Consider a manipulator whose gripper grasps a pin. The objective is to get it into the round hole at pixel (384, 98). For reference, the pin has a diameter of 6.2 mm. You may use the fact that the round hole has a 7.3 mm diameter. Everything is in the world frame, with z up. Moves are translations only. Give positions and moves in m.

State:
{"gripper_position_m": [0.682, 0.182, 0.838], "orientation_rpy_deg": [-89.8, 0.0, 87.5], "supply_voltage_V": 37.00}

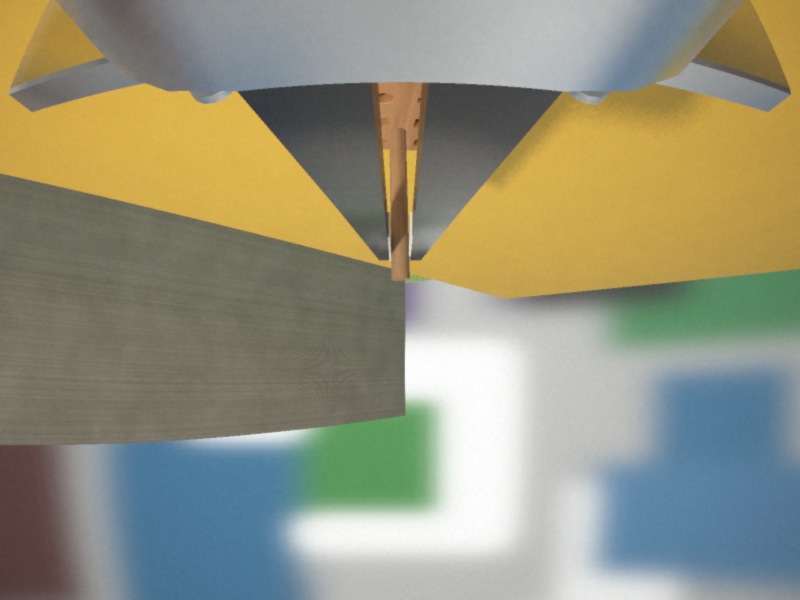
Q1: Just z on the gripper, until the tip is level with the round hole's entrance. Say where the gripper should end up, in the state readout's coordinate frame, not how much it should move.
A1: [0.682, 0.182, 0.820]
